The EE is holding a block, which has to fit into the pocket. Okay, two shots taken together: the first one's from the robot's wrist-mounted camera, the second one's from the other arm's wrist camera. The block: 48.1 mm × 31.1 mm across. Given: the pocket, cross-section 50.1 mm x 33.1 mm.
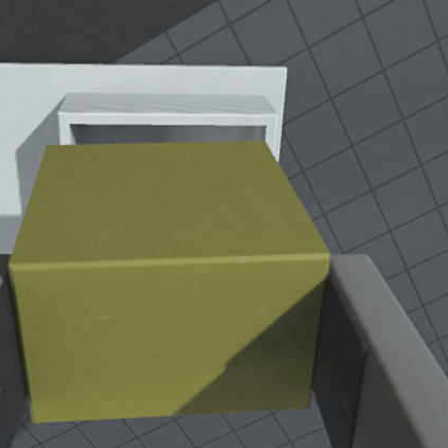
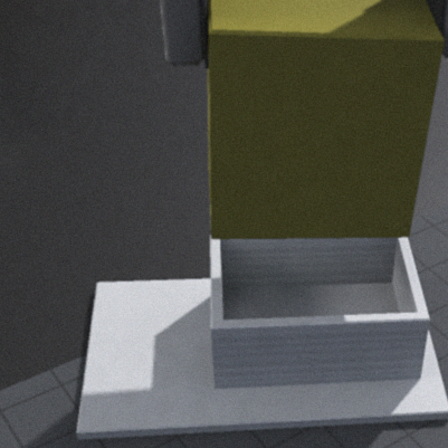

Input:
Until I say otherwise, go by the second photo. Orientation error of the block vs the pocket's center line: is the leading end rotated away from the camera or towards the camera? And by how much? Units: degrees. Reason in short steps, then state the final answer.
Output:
If it were straight, the block would be seen about 55° from end-on
It's seen about 53° from end-on
Its back end leans 55 - 53 = 2° towards the camera, so its leading end points away from the camera
Answer: Away, 2°
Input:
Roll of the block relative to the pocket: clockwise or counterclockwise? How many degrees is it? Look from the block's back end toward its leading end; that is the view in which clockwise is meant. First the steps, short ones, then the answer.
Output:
Across its leading end, its midline runs from (212, 201) to (395, 201)
Matched to the pocket, that would run from (212, 200) to (395, 202)
So it's rolled about 1° counterclockwise
Answer: Counterclockwise, 1°
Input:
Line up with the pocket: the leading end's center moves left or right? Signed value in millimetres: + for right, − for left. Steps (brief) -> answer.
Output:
Leading end at (305, 201), pocket at (315, 274)
Gap along the axis ≈ 21.6 mm
Pushed straight in, it lands at (303, 267)
Its miss has a component of 11.9 px left
Scale that way ≈ 3.72 px/mm
Offset = 11.9 / 3.72 = 3.2 mm
Answer: +3.2
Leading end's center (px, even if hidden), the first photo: (158, 205)
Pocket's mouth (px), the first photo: (168, 185)
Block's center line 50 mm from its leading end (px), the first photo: (171, 332)
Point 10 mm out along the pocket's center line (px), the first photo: (168, 200)
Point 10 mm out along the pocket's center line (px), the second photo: (316, 245)
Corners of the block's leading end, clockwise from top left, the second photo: (211, 167), (386, 168), (405, 237), (214, 239)
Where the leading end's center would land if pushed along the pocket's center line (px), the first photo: (157, 174)
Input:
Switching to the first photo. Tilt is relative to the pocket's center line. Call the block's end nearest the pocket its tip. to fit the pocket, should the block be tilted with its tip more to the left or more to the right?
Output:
right
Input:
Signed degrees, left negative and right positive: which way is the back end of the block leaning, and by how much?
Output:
+2°
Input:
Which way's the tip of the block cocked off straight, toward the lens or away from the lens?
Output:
Toward
